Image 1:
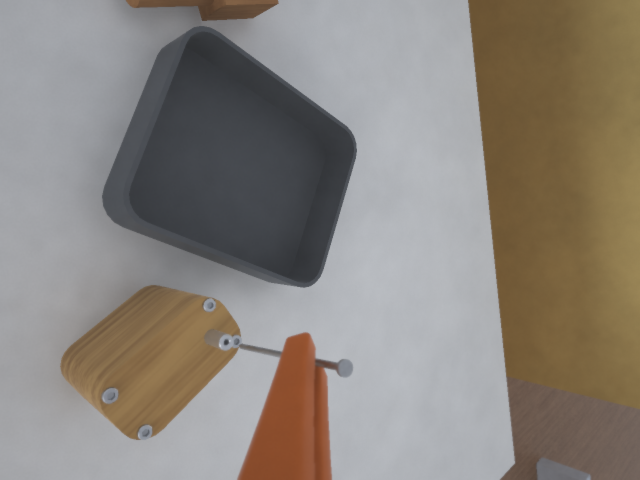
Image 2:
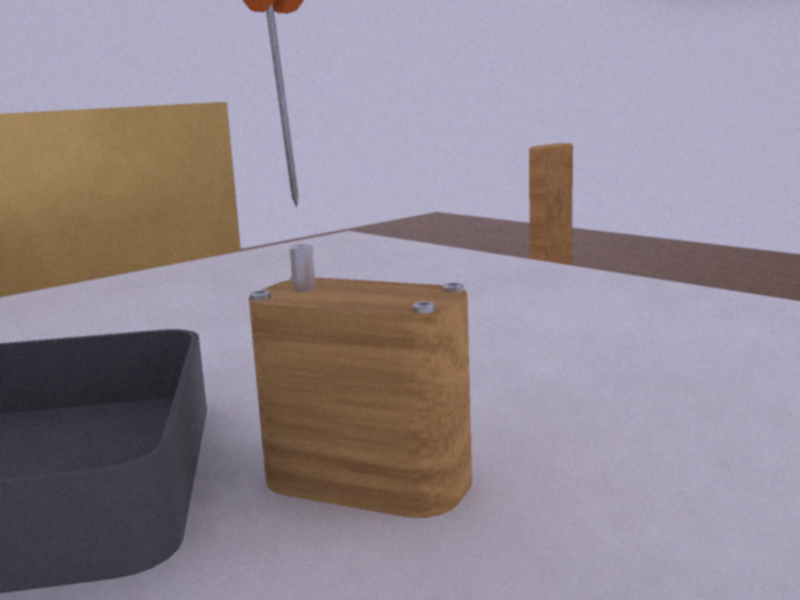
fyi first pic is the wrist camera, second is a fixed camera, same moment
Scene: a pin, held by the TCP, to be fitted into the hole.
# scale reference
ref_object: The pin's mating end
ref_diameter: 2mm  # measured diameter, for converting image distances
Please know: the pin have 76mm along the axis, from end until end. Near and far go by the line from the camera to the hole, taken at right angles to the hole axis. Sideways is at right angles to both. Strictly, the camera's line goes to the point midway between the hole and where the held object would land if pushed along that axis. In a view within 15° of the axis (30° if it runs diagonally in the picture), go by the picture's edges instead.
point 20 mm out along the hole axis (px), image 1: (254, 352)
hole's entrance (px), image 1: (227, 342)
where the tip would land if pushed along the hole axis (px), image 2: (299, 246)
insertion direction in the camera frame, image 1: [-0.67, -0.03, 0.74]
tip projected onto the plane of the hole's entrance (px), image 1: (224, 340)
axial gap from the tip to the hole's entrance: 11.3 mm
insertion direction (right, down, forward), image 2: [0.04, 0.97, 0.25]
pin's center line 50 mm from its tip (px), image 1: (298, 358)
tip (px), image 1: (238, 345)
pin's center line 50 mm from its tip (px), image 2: (271, 21)
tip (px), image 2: (296, 207)
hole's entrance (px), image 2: (300, 245)
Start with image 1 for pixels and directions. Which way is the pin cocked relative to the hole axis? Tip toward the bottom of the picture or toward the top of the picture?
down
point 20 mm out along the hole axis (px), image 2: (295, 175)
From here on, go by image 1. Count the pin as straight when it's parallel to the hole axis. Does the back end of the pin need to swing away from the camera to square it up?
Yes
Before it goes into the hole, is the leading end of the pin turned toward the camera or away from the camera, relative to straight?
away
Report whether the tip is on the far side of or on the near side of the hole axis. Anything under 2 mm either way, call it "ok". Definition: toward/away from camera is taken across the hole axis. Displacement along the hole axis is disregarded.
ok
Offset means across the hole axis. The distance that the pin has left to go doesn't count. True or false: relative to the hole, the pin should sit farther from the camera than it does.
True
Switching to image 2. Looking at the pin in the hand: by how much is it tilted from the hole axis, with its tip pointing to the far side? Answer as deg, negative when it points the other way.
13
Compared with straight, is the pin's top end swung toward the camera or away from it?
The top end is swung toward the camera.
